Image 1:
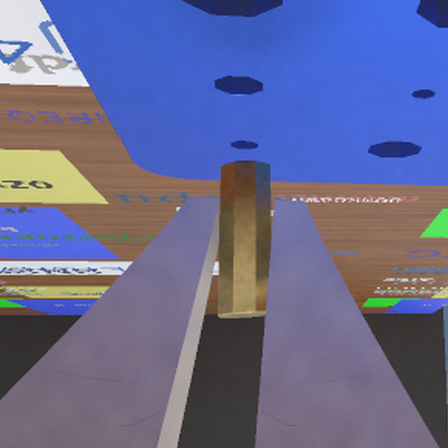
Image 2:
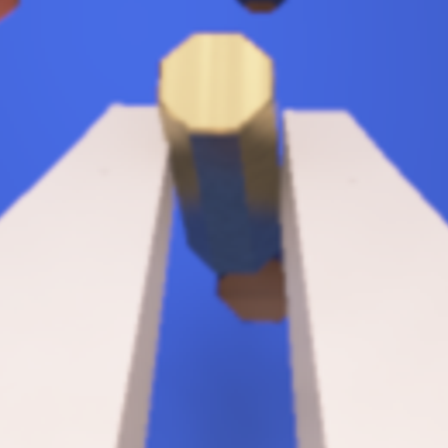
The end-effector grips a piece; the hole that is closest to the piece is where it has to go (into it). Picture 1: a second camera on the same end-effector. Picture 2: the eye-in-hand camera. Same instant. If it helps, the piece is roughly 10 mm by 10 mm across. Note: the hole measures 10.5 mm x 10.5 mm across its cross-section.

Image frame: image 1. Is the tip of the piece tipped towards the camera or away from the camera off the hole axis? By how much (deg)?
1.0° towards
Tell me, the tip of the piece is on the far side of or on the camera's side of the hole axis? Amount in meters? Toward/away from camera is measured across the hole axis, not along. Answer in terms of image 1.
0.0028 m to the camera's side
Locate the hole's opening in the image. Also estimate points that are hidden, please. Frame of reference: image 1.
(238, 86)
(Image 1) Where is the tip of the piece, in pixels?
(246, 167)
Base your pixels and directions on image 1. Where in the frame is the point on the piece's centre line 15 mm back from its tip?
(245, 240)
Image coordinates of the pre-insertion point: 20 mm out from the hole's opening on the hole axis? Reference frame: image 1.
(232, 174)
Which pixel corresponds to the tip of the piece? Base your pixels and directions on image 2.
(236, 229)
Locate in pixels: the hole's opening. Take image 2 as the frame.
(261, 276)
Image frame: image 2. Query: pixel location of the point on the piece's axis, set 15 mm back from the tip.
(226, 159)
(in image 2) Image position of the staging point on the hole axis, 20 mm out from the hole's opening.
(263, 202)
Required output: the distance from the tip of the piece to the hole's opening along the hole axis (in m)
0.0191
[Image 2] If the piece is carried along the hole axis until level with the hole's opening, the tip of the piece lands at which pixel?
(236, 298)
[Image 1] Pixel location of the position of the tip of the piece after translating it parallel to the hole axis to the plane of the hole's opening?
(251, 82)
